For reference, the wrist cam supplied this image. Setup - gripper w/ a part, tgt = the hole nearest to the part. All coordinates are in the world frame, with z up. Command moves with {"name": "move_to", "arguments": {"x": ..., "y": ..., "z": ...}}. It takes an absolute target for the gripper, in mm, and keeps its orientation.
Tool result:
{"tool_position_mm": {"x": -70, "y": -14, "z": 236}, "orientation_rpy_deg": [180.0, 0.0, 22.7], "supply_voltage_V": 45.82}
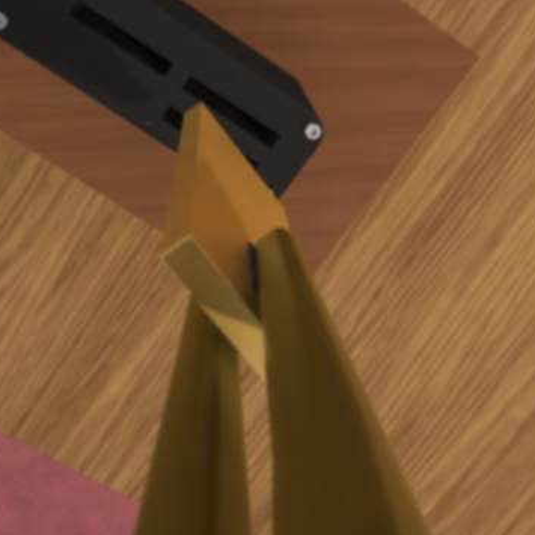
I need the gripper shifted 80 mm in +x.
{"name": "move_to", "arguments": {"x": 10, "y": -14, "z": 236}}
